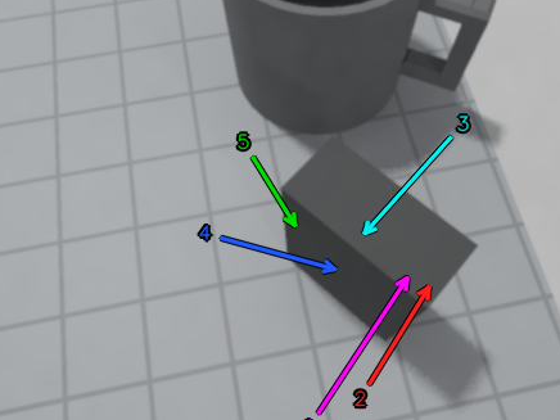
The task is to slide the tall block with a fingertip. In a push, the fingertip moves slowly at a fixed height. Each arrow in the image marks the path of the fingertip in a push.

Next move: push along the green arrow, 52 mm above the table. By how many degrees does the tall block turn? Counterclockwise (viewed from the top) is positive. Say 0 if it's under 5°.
17
